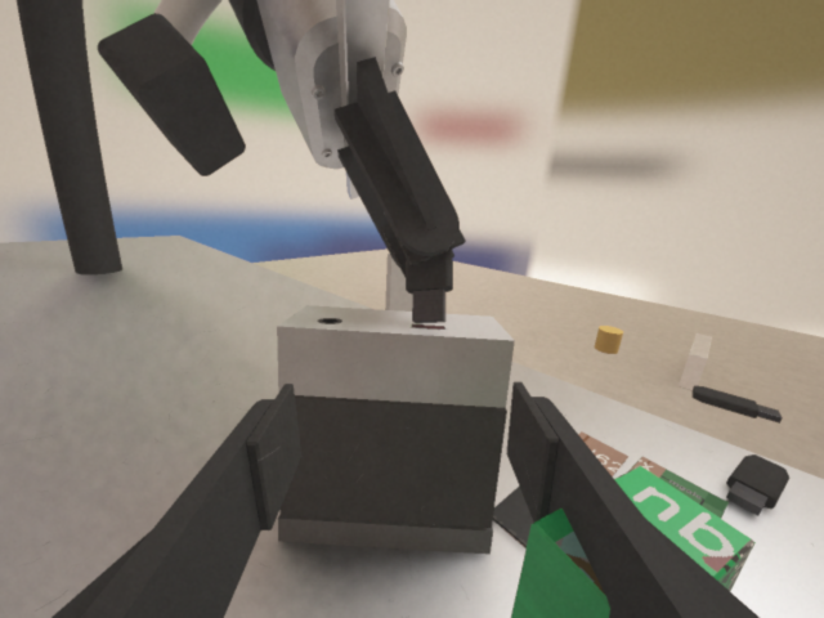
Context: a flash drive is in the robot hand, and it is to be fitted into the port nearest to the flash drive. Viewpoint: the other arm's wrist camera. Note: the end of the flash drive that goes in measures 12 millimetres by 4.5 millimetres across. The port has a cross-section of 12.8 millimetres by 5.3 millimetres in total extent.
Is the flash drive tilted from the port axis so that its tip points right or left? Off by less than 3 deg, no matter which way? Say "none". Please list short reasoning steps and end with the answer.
Tip at (429, 322)
20 mm back along its center line: (429, 270)
If it were straight, that would be at (433, 268)
The difference has a component of 3.8 px left
At about 2.69 px/mm, that's 3.8 / 2.69 = 1.4 mm
Its rear end leans asin(1.4 / 20) = 4° that way, so its tip points right
So: Right

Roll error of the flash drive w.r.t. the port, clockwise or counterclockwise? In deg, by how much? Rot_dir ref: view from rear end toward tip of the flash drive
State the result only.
Clockwise, 19 deg

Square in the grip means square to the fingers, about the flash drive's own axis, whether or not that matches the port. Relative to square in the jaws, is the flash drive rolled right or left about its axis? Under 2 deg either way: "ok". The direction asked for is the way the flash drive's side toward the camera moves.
Left

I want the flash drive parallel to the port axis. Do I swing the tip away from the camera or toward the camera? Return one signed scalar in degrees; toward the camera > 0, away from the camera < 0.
-25
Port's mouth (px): (428, 326)
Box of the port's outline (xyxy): [411, 324, 446, 329]
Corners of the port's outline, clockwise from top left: (411, 324), (444, 326), (446, 329), (411, 327)
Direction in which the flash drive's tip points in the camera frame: [-0.01, 0.98, -0.21]
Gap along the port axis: 1.9 mm
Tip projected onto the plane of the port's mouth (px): (428, 327)
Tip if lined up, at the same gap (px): (428, 321)
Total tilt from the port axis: 25 deg
